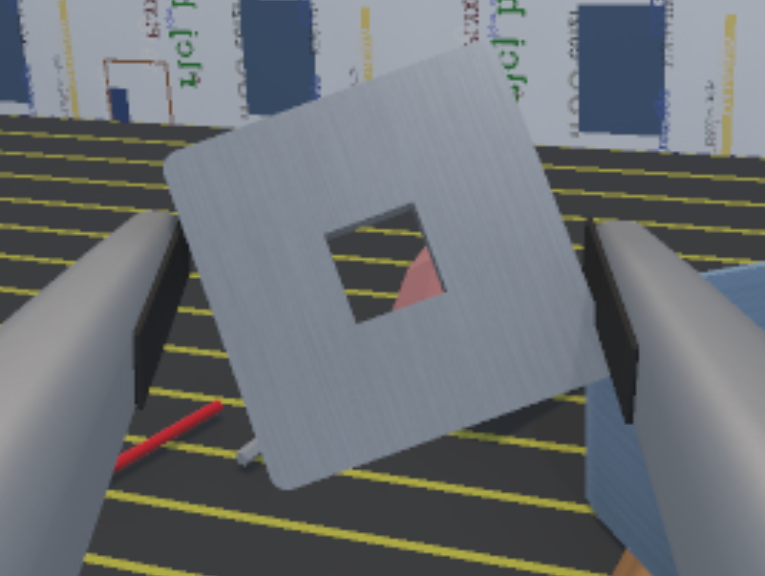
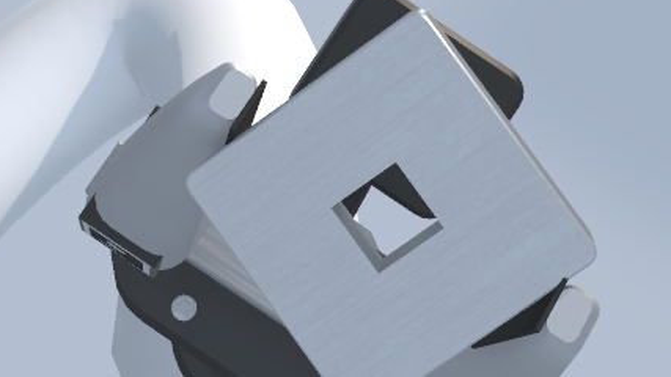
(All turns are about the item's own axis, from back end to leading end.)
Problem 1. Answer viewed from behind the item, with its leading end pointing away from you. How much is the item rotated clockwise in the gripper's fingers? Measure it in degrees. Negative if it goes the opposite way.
-21
